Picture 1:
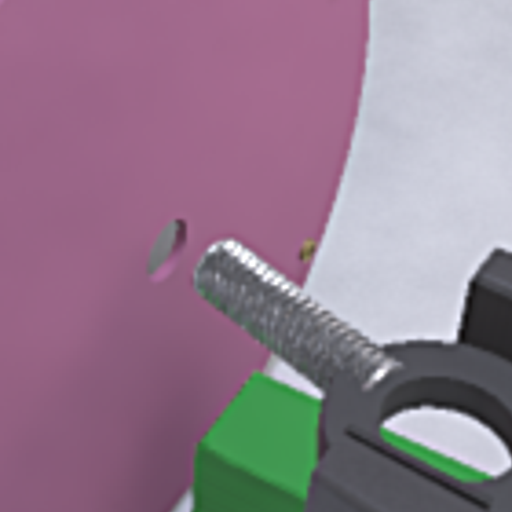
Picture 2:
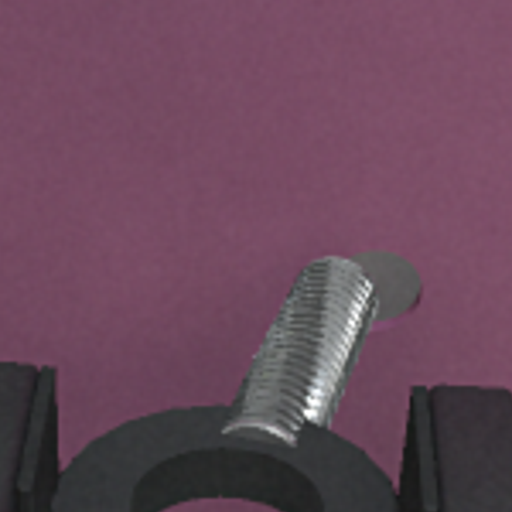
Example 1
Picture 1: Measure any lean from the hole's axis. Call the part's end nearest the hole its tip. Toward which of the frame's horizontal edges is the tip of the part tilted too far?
Toward the top edge
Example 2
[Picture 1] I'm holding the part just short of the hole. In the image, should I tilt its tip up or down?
Down
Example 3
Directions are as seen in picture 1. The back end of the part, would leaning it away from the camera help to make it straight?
Yes
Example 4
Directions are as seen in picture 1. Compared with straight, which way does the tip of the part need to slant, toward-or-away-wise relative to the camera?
Toward the camera
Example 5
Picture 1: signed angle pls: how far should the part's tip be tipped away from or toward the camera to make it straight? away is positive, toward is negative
-11°
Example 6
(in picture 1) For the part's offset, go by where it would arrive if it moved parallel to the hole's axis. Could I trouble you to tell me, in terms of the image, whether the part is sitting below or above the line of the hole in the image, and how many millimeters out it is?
Above, 1.1 mm
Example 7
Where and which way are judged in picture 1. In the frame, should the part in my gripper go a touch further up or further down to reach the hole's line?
down
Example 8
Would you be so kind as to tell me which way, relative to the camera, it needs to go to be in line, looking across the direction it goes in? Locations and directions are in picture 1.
Away from the camera
